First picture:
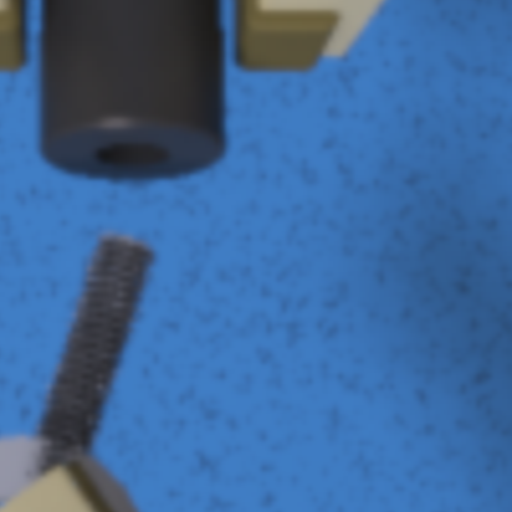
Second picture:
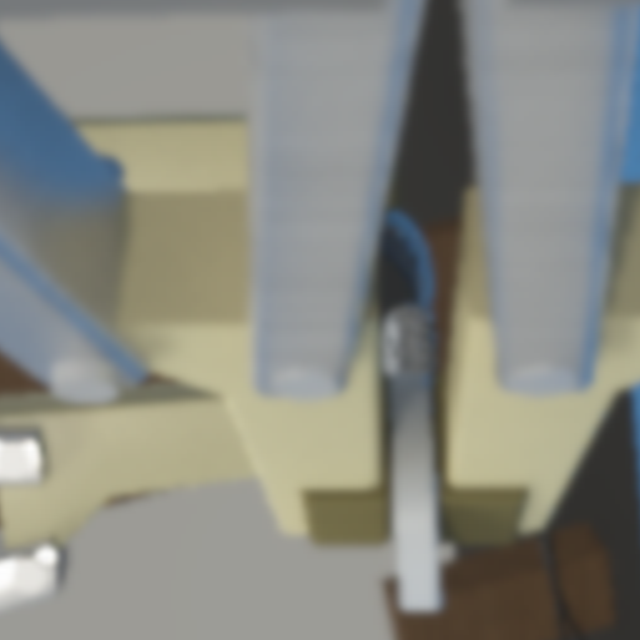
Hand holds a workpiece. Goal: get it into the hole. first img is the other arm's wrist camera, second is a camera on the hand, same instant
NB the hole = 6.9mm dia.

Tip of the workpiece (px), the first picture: [128, 243]
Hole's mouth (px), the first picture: [132, 155]
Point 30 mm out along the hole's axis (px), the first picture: [134, 492]
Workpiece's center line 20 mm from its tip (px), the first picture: [61, 449]
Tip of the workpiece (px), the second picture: [409, 328]
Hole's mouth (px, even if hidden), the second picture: [345, 317]
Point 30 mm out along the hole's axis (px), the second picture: [331, 381]
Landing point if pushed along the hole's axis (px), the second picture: [410, 316]
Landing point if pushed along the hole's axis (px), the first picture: [127, 179]

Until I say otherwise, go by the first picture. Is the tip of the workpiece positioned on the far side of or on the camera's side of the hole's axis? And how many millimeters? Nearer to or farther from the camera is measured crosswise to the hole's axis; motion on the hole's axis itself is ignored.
Far side, 7.3 mm

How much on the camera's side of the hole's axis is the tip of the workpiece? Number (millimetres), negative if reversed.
-7.3

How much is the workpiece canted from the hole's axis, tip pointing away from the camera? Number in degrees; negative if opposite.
0

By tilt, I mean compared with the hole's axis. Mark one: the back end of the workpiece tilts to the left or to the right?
left

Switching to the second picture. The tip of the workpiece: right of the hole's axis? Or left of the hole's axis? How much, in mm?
Right, 7.3 mm

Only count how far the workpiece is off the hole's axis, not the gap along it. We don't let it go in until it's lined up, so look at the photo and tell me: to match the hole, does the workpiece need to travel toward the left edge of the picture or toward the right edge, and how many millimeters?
Toward the left edge, 7.3 mm
